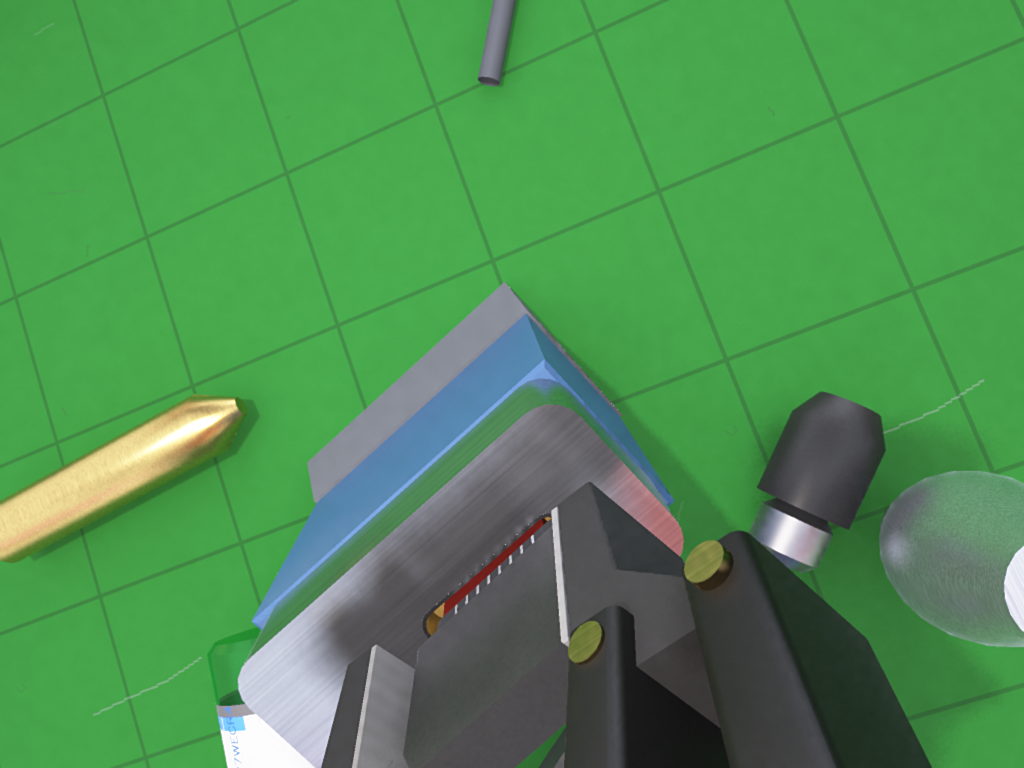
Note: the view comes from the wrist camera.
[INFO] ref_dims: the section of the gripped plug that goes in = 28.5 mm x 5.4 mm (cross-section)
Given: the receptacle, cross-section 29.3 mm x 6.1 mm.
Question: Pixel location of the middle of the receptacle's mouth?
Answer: (496, 580)
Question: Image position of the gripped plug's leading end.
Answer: (505, 580)
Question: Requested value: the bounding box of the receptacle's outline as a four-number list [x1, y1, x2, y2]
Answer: [419, 510, 574, 648]
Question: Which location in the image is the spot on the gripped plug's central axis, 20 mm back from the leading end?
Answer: (509, 640)
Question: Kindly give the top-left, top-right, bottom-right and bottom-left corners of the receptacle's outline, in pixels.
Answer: (419, 623), (549, 510), (574, 536), (444, 648)
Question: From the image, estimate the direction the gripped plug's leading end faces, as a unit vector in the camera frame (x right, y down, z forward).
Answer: [-0.03, -0.20, 0.98]
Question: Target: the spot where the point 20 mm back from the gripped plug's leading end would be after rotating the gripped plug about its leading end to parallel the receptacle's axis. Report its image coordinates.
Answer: (509, 640)
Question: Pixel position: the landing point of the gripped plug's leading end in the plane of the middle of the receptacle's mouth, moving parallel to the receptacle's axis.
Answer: (505, 576)
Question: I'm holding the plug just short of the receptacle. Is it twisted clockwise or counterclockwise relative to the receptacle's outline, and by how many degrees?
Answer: Counterclockwise, 2 degrees.
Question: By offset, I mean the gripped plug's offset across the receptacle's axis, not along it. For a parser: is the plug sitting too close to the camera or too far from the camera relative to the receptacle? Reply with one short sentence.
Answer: It is too close to the camera.
